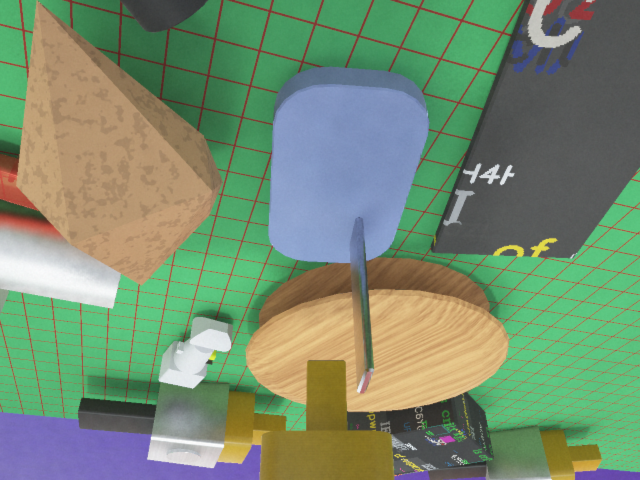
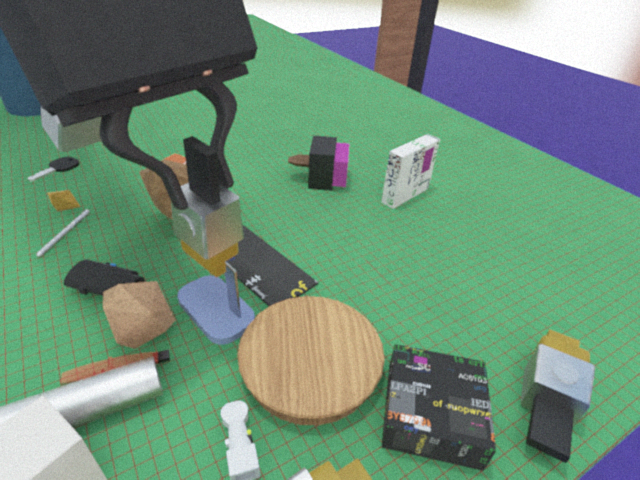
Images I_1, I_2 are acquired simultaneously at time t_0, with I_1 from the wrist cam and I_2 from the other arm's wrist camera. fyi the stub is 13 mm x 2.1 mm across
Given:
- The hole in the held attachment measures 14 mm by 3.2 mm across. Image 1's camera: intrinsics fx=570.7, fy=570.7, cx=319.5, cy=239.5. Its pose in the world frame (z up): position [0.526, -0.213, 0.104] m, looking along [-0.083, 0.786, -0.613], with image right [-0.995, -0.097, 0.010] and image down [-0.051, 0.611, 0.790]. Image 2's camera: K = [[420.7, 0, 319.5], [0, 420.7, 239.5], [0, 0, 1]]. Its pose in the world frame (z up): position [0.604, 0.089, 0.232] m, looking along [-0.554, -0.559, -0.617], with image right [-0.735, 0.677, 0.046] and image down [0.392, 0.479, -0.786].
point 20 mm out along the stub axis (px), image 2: (227,241)
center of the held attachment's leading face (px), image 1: (326,375)
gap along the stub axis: 1 mm
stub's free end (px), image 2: (229,266)
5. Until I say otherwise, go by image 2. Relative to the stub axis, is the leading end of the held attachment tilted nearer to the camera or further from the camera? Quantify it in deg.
further, 4°
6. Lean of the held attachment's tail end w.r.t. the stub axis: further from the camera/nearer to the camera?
nearer
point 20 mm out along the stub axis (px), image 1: (371,475)
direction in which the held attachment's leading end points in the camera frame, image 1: [0.00, -0.84, 0.55]
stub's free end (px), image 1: (365,383)
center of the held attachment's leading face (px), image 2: (212,267)
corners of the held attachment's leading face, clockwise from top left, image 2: (197,262), (207,256), (226,271), (216,278)
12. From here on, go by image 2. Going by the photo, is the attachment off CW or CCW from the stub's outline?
It's off 6° CCW.
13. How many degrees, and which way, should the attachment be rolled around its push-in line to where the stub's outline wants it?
6° clockwise.
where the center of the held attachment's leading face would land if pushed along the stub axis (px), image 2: (212,268)
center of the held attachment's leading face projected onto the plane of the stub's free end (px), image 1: (326,371)
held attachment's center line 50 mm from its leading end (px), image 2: (205,203)
